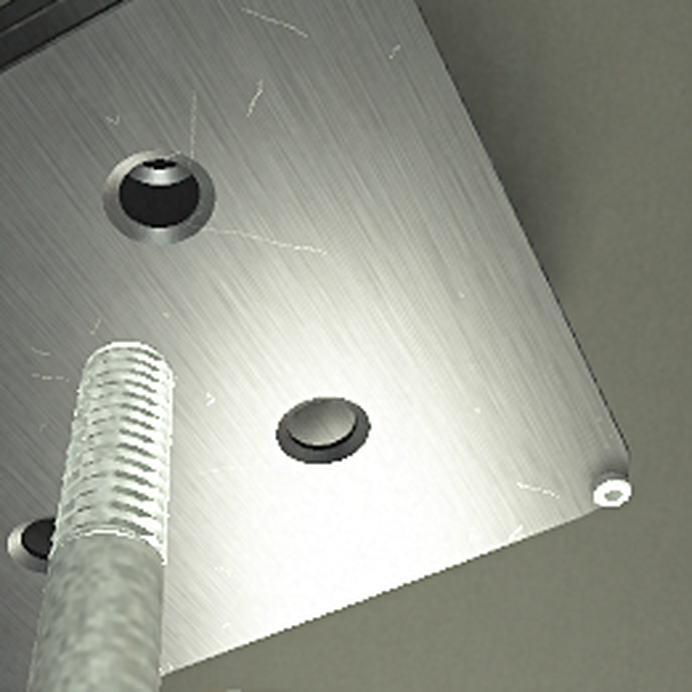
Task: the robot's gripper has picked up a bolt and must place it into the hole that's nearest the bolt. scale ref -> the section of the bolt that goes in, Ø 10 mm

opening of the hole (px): (159, 199)
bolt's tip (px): (128, 373)
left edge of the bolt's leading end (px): (83, 371)
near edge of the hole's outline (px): (160, 163)
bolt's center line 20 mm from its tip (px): (110, 537)
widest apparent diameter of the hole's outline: 82 px
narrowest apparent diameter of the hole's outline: 69 px
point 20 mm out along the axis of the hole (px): (158, 300)
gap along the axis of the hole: 24.8 mm
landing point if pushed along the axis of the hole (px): (135, 236)
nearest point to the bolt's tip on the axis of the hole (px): (157, 330)
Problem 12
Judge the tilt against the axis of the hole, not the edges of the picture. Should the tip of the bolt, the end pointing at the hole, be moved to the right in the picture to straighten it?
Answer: No
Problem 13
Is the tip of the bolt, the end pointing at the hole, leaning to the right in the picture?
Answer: Yes
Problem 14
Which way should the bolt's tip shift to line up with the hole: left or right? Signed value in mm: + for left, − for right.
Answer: -3.0
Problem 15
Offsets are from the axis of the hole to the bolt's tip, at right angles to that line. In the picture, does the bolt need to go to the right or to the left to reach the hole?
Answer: It needs to go to the right.
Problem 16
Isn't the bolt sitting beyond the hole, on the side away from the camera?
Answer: Yes
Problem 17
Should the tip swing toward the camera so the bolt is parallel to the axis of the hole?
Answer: yes
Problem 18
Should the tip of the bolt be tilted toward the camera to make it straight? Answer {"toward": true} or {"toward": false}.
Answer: {"toward": true}
